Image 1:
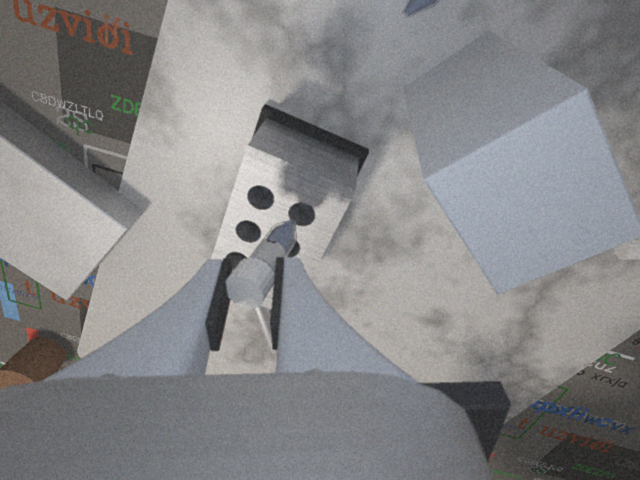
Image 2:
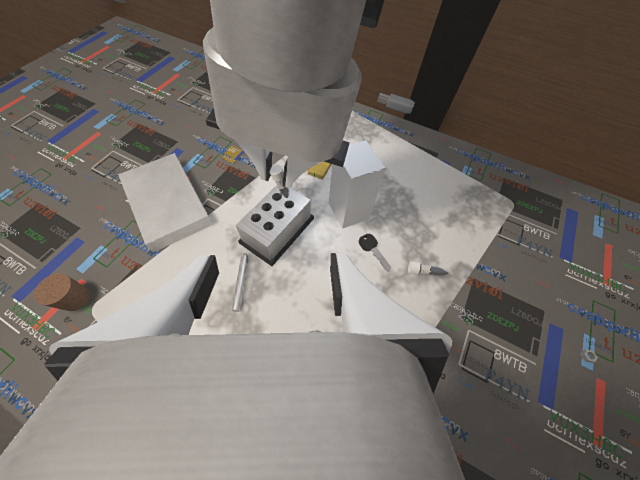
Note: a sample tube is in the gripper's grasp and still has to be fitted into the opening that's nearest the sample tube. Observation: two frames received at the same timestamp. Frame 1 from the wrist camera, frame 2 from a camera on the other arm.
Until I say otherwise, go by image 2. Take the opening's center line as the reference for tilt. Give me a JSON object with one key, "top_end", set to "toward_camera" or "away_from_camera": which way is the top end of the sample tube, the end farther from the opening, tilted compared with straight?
{"top_end": "away_from_camera"}
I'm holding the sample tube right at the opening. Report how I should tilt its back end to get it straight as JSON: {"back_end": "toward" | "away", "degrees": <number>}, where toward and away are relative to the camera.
{"back_end": "toward", "degrees": 3}
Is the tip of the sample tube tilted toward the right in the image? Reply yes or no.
yes
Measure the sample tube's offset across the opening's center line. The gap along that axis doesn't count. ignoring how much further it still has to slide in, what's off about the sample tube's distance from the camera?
it's too far
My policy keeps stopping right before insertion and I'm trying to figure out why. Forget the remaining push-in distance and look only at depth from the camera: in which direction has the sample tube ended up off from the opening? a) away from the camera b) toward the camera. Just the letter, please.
a
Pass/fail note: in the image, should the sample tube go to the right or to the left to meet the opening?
To the right
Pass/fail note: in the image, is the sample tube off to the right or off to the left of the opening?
Off to the left
